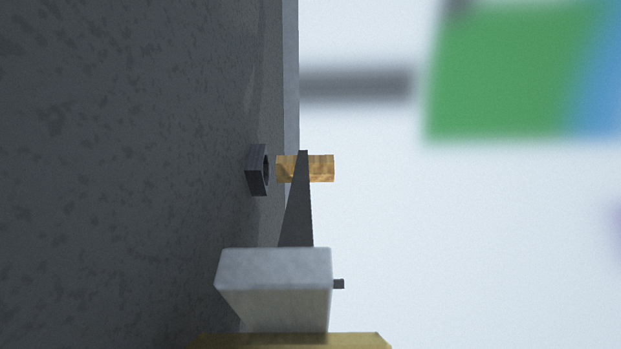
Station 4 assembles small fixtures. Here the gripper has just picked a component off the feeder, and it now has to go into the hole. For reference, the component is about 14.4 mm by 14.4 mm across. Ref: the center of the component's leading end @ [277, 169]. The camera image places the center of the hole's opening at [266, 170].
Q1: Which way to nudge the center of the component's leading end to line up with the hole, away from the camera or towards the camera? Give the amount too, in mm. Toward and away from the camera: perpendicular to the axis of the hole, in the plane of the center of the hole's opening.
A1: Hard to tell from this view: somewhere between 2.0 mm towards and 10.0 mm away. I'd look again from closer, or from another side.
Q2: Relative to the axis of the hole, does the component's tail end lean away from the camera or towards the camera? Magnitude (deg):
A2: 0.0°
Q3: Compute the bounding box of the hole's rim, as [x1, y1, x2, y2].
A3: [263, 154, 269, 185]
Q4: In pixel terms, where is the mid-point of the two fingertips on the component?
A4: [304, 165]
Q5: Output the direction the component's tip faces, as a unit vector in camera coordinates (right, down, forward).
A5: [-1.00, 0.02, 0.02]
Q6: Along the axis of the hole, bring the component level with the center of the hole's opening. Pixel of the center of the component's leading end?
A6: [266, 169]
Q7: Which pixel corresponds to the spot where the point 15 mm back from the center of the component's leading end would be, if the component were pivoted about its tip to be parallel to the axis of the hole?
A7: [305, 168]
